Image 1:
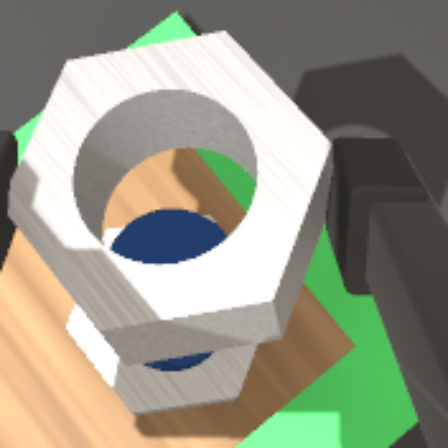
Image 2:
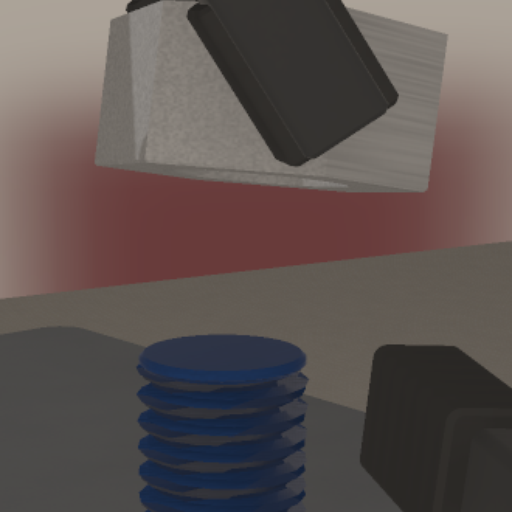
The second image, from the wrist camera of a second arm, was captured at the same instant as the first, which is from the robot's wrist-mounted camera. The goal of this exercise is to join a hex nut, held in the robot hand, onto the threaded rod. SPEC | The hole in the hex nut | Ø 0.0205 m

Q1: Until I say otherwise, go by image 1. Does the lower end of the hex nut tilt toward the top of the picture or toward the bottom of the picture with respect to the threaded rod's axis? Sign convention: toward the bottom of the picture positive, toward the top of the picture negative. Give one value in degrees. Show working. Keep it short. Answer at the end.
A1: Lower end at [184, 225]
10 mm back along its center line: [173, 196]
If it were straight, that would be at [186, 209]
The difference has a component of 12.9 px toward the top of the picture
At about 8.62 px/mm, that's 12.9 / 8.62 = 1.5 mm
Its top leans asin(1.5 / 10) = 9° that way, so its lower end points toward the bottom of the picture
Answer: +9
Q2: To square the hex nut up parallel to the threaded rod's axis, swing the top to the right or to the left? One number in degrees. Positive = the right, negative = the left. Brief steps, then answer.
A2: Lower end at [184, 225]
10 mm back along its center line: [173, 196]
If it were straight, that would be at [186, 209]
The difference has a component of 12.7 px to the left
At about 8.74 px/mm, that's 12.7 / 8.74 = 1.5 mm
Its top leans asin(1.5 / 10) = 9° that way, so its lower end points to the right
Answer: +9
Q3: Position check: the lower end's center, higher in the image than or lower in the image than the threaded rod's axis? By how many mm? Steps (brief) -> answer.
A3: Lower end at [184, 225], threaded rod at [172, 276]
Gap along the axis ≈ 20.4 mm
Pushed straight on, it lands at [182, 252]
Its miss has a component of 24.0 px toward the top of the picture
Scale that way ≈ 7.2 px/mm
Offset = 24.0 / 7.2 = 3.3 mm
Answer: higher, 3.3 mm
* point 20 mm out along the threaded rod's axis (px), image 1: [172, 252]
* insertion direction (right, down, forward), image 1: [-0.02, 0.24, 0.97]
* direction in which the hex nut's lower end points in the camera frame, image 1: [0.13, 0.38, 0.92]
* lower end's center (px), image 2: [254, 178]
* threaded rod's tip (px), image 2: [221, 351]
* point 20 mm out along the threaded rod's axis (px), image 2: [221, 181]
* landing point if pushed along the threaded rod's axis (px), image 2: [253, 353]
